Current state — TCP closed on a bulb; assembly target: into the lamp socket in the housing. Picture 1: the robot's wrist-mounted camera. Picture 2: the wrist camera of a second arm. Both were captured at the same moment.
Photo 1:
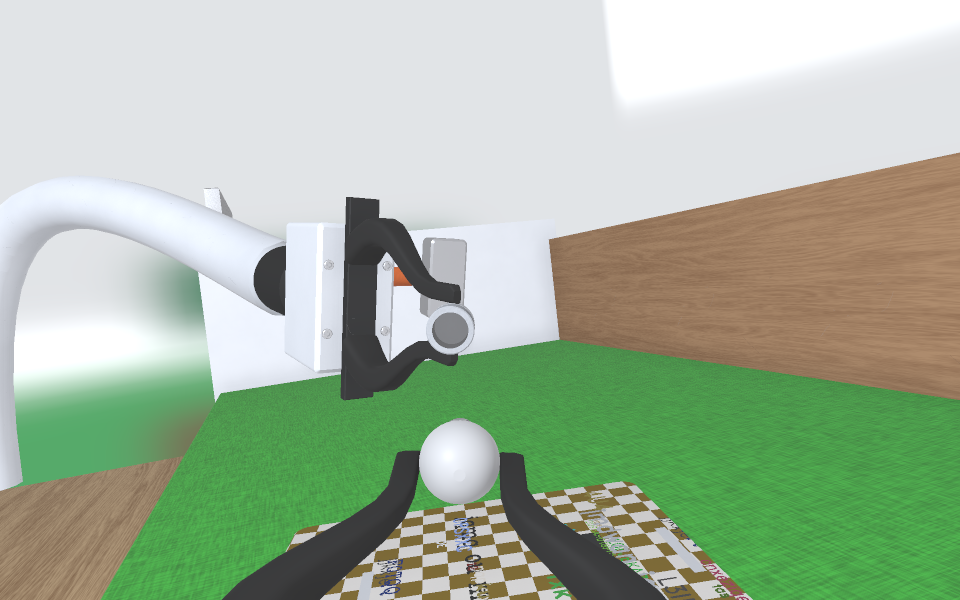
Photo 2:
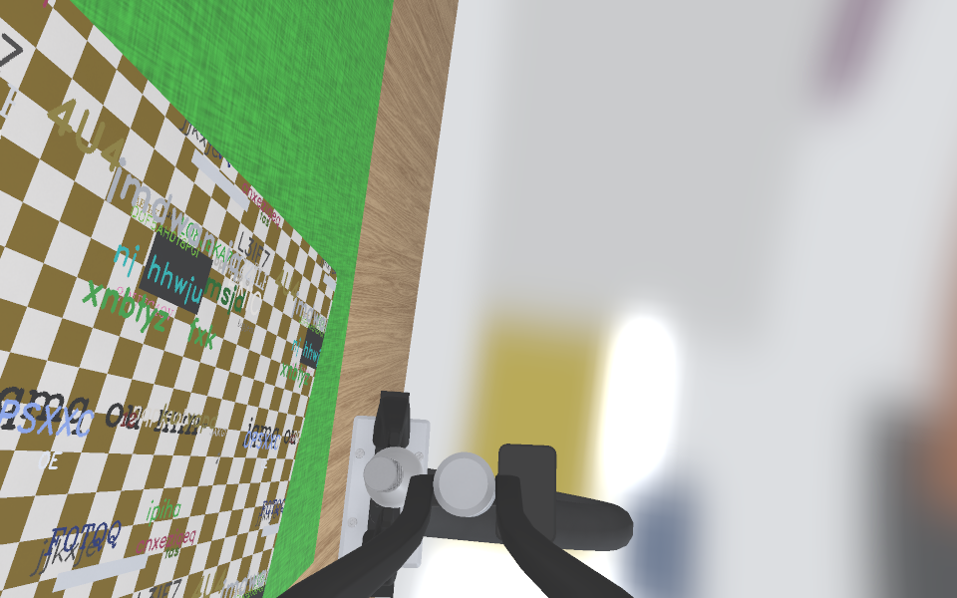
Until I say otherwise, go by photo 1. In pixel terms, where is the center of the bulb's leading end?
(460, 435)

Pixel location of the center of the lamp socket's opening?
(450, 330)

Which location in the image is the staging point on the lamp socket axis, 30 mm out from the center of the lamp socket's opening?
(445, 341)

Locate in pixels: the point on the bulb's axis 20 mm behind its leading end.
(459, 454)

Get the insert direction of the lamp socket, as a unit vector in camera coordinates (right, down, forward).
[0.00, -0.05, 1.00]

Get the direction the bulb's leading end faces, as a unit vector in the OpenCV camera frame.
[-0.02, -0.05, 1.00]

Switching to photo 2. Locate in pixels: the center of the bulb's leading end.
(379, 473)

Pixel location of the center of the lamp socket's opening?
(469, 487)

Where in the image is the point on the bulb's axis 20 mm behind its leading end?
(391, 476)

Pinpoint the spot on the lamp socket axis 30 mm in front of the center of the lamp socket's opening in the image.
(475, 492)

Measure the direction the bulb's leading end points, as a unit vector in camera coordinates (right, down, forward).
[-0.06, -0.34, -0.94]

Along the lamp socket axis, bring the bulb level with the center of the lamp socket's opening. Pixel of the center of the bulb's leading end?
(368, 469)

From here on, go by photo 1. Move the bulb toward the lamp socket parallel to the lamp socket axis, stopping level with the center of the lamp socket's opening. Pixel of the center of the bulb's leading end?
(461, 422)

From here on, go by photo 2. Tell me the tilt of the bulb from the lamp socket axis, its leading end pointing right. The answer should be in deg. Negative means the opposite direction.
-0.1

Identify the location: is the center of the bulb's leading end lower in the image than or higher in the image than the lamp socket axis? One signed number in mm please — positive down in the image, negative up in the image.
-5.6

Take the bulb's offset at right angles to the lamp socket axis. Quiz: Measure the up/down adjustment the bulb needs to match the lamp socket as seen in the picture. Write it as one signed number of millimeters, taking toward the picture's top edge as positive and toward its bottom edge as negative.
-5.6 mm

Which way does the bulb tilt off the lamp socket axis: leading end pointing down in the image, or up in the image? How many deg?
1.2 degrees down
